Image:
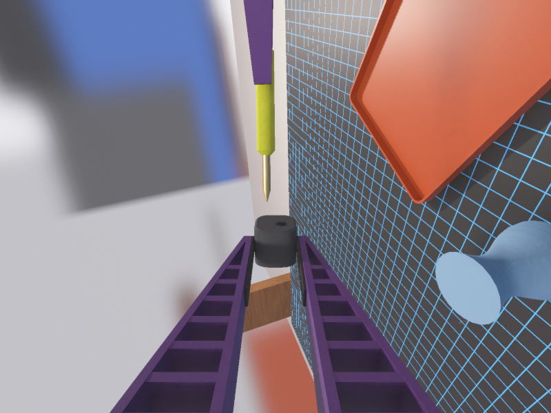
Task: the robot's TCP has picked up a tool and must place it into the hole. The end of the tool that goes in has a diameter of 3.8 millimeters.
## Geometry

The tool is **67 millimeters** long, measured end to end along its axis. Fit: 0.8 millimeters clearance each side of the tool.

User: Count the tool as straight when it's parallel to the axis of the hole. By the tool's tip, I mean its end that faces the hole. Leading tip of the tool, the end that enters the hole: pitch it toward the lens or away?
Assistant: Away

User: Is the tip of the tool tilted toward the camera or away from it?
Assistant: toward

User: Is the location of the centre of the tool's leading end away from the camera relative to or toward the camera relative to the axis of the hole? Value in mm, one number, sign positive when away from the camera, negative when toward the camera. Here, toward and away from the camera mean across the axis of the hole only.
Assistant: 6

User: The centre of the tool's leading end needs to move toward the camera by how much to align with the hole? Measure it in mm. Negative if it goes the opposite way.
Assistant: 6
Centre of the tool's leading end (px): (266, 202)
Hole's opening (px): (281, 223)
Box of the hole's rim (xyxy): [275, 221, 287, 226]
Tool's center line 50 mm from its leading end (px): (265, 88)
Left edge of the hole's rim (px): (275, 223)
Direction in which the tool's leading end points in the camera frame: [0.01, 0.99, 0.12]
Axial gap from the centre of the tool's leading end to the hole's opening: 9 mm
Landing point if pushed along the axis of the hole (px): (267, 219)
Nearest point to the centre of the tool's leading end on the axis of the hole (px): (281, 205)
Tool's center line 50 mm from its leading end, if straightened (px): (265, 84)
